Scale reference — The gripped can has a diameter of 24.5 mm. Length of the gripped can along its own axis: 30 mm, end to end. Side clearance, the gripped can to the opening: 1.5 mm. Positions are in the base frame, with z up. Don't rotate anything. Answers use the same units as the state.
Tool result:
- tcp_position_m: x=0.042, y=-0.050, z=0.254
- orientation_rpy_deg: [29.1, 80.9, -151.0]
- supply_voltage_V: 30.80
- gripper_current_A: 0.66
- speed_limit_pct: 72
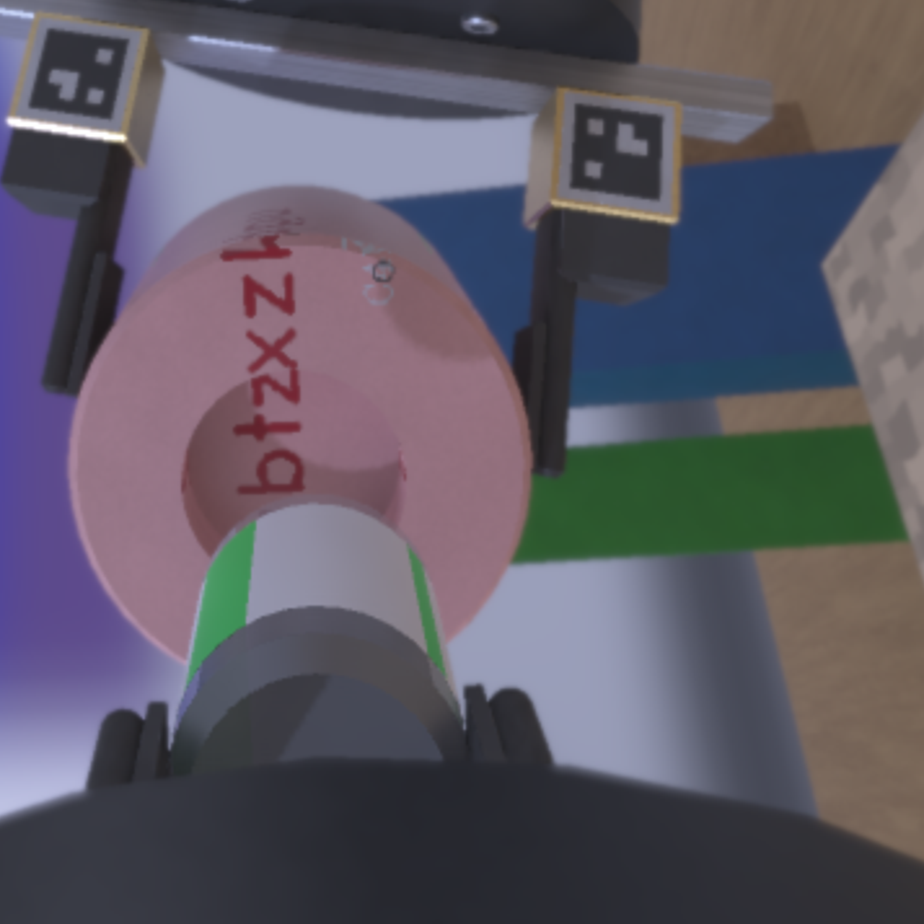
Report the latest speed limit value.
72%
